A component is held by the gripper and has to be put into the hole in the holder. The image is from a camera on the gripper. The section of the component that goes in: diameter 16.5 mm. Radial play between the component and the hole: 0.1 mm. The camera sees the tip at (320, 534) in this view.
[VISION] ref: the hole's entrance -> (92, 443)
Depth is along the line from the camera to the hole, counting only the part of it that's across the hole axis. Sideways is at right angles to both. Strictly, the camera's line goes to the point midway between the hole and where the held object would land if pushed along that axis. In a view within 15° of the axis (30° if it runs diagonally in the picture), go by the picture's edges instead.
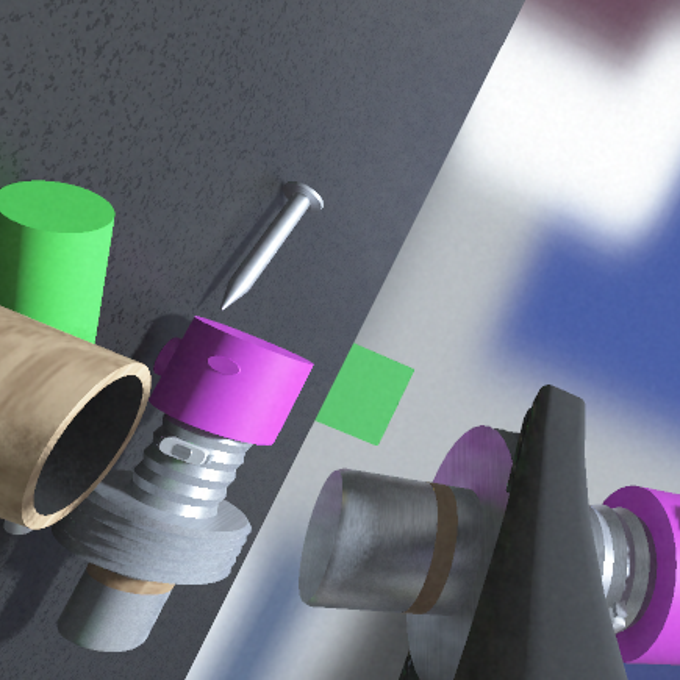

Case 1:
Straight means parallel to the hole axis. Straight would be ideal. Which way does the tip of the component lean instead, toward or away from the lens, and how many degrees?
Toward the lens, 17.2°

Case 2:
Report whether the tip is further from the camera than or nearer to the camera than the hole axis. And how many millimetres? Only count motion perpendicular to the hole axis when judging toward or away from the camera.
4.8 mm further
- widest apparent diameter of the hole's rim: 168 px
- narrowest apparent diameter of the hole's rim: 56 px
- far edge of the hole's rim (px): (117, 452)
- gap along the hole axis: 26.5 mm
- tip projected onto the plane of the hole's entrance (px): (105, 451)
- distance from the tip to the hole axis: 4.8 mm
